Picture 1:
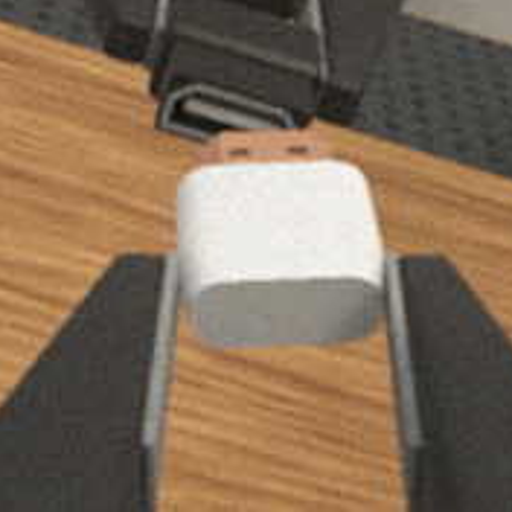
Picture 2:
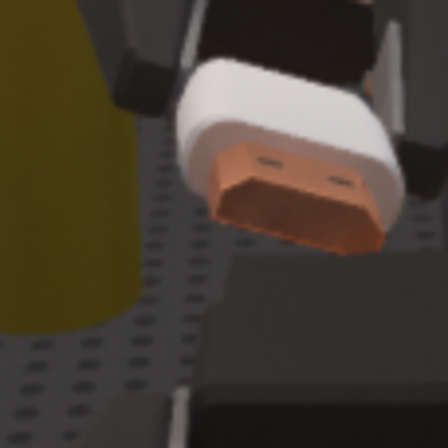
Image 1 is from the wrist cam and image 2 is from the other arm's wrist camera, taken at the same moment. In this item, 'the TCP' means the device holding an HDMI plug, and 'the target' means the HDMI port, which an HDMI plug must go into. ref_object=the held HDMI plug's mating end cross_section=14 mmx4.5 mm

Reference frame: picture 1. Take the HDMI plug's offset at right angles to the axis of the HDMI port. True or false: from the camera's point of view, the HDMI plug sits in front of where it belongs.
True

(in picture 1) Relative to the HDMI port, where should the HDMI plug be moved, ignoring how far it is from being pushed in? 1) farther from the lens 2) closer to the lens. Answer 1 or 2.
1

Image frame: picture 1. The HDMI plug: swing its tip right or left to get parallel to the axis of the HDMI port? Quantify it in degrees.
5° right

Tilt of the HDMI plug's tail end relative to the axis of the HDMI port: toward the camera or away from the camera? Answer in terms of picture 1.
away

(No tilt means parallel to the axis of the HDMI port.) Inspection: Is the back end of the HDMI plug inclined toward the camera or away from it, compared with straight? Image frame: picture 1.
The back end is inclined 6° away from the camera.

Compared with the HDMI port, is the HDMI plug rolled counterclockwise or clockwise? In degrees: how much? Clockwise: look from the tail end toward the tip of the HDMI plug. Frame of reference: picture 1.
18° counterclockwise

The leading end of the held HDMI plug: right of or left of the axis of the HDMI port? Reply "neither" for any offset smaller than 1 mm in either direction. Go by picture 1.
right

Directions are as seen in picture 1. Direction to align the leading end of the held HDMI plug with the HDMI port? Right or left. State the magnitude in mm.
4 mm left
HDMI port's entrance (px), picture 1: [233, 121]
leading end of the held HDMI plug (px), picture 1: [265, 149]
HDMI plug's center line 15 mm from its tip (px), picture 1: [276, 229]
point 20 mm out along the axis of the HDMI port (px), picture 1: [227, 203]
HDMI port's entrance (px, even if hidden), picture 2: [340, 297]
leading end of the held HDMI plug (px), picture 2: [301, 215]
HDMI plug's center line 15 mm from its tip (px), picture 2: [288, 157]
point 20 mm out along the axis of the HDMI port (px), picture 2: [343, 191]
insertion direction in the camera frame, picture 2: [-0.02, 0.18, -0.98]
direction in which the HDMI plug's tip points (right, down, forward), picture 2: [0.09, 0.10, -0.99]
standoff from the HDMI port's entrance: 10 mm
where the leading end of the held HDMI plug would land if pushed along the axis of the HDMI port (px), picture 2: [298, 269]
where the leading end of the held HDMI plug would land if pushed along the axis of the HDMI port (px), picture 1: [266, 111]
